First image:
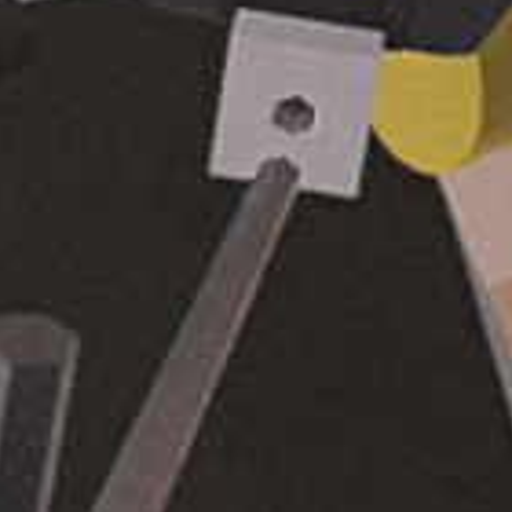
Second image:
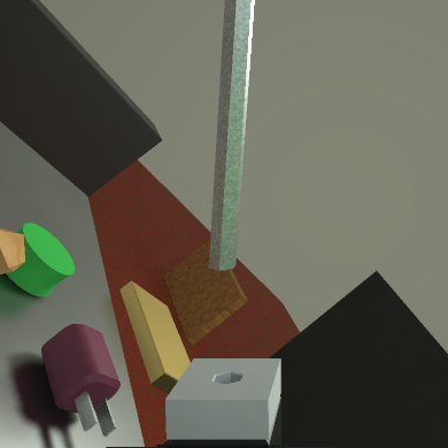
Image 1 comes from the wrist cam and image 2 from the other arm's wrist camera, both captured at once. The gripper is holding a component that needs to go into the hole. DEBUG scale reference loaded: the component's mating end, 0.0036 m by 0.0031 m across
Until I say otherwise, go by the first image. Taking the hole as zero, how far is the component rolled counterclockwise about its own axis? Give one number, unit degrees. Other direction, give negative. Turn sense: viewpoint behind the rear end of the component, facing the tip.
-1

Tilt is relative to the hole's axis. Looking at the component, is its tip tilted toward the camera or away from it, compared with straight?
away

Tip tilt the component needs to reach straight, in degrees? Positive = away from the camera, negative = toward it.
-6°

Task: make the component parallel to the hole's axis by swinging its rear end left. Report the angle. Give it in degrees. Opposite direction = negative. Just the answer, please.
-6

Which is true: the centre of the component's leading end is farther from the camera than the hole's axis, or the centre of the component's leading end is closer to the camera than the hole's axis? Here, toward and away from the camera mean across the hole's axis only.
Closer

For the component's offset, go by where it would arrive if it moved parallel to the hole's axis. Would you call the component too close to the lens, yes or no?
Yes
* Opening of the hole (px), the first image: [294, 116]
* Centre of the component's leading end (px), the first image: [279, 175]
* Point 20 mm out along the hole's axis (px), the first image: [273, 241]
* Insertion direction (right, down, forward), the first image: [0.00, -0.32, 0.95]
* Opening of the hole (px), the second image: [227, 377]
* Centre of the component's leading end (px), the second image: [222, 267]
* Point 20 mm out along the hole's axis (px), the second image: [224, 233]
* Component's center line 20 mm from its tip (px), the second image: [232, 111]
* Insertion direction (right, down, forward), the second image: [0.00, 0.99, 0.10]
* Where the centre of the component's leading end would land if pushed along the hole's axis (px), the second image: [225, 388]
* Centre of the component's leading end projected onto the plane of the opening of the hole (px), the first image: [296, 79]

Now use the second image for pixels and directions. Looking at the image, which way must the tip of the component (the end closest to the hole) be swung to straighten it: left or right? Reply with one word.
right

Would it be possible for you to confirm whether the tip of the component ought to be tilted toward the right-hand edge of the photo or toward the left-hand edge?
It ought to be tilted toward the right-hand edge.

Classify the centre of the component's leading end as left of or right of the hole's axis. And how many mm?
0.4 mm left
